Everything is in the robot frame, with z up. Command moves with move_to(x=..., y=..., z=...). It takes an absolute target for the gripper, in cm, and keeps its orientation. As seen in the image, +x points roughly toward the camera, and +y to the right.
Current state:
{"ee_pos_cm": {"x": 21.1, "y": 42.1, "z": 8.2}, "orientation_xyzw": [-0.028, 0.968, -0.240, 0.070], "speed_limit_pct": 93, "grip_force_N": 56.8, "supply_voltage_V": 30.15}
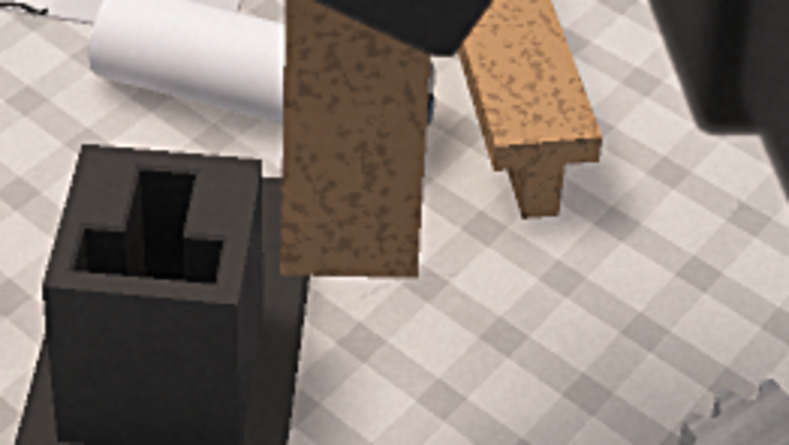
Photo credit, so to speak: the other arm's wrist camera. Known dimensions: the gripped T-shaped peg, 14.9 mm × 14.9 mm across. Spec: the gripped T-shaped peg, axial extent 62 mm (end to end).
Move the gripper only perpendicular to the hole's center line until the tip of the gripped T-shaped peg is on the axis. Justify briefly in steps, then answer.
Now at {"x": 21.1, "y": 42.1, "z": 8.2}
Move by {"x": -0.5, "y": -2.3, "z": 0.0}
x: 21.1 - 0.5 = 20.6
y: 42.1 - 2.3 = 39.8
z: 8.2 + 0.0 = 8.2
So: move_to(x=20.6, y=39.8, z=8.2)
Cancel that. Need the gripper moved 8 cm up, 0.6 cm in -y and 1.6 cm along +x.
move_to(x=22.7, y=41.5, z=16.2)
